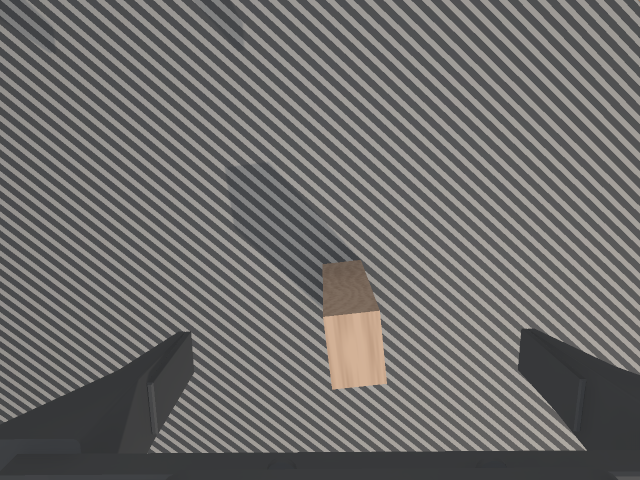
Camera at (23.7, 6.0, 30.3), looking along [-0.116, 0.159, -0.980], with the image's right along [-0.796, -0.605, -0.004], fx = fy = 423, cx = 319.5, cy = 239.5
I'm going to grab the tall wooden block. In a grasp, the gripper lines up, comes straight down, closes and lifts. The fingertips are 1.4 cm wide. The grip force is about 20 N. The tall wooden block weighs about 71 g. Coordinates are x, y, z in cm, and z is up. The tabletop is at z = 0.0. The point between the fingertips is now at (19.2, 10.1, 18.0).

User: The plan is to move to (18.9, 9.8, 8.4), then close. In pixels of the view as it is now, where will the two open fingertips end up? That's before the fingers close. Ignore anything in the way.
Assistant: (253, 269) and (445, 267)

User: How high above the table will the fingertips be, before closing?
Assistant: 8.4 cm

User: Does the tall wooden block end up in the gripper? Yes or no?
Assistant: No

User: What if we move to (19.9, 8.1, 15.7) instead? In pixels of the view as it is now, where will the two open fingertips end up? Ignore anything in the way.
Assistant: (227, 270) and (513, 267)

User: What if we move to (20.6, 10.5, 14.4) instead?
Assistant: (184, 298) and (443, 295)

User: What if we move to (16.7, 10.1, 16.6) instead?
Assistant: (262, 372) and (552, 370)
